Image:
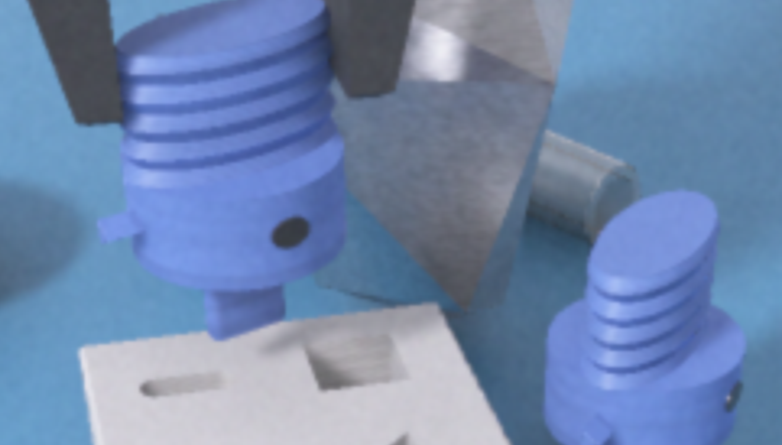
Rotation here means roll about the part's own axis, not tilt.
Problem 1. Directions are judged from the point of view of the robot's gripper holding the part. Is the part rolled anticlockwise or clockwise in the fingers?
Anticlockwise

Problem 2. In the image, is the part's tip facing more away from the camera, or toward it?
Away
